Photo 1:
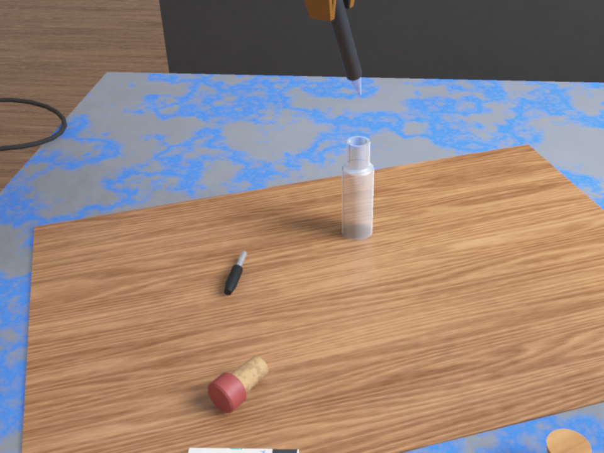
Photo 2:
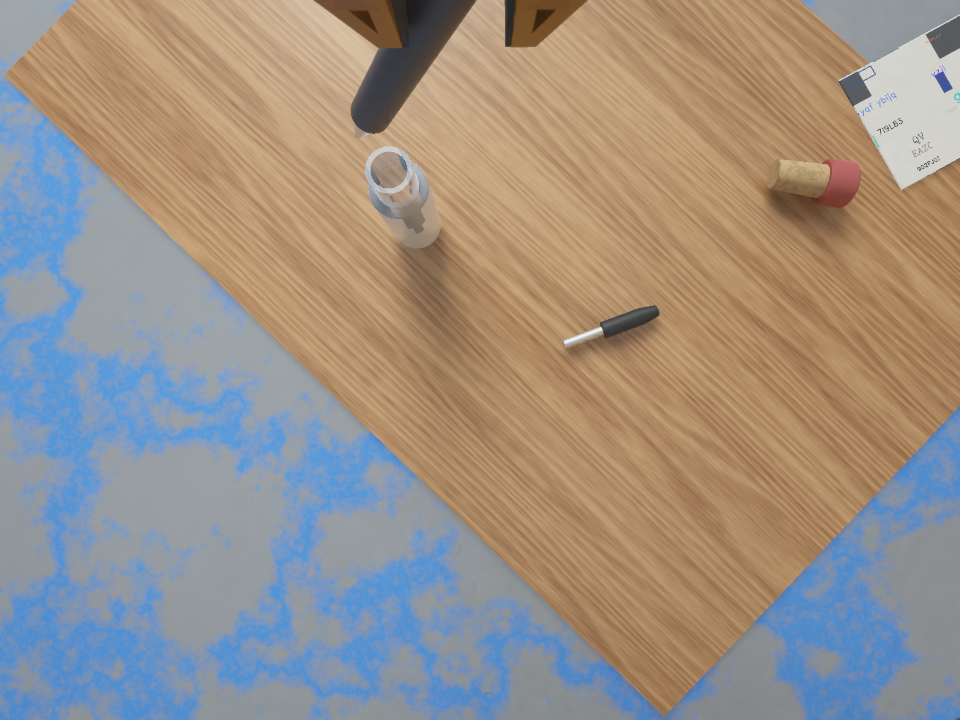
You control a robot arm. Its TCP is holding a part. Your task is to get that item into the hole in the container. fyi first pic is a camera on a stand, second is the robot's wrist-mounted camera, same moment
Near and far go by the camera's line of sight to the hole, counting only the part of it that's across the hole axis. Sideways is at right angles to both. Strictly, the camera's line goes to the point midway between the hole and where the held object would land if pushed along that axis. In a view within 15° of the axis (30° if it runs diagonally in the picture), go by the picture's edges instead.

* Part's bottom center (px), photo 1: (359, 94)
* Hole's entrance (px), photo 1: (358, 141)
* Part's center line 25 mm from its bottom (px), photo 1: (351, 65)
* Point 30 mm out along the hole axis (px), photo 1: (358, 98)
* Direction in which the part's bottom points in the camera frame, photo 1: [0.26, 0.57, 0.78]
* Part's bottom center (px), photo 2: (357, 135)
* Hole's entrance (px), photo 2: (388, 169)
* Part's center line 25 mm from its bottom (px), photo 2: (378, 100)
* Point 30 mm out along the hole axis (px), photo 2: (369, 133)
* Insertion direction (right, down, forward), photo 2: [0.02, 0.03, 1.00]
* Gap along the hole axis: 31 mm
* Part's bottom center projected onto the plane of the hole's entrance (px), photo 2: (378, 173)
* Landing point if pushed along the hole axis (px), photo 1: (359, 138)
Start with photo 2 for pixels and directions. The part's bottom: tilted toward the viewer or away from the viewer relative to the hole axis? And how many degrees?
Away, 13°
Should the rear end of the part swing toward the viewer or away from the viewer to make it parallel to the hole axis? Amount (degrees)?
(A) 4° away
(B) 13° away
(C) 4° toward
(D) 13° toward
B
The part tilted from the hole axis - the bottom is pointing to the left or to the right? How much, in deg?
Left, 19°
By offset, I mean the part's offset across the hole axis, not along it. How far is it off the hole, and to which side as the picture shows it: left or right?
3 mm to the left
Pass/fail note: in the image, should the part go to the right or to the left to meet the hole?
To the right
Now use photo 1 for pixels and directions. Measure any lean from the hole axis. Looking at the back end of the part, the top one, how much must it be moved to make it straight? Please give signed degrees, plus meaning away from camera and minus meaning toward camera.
+20°
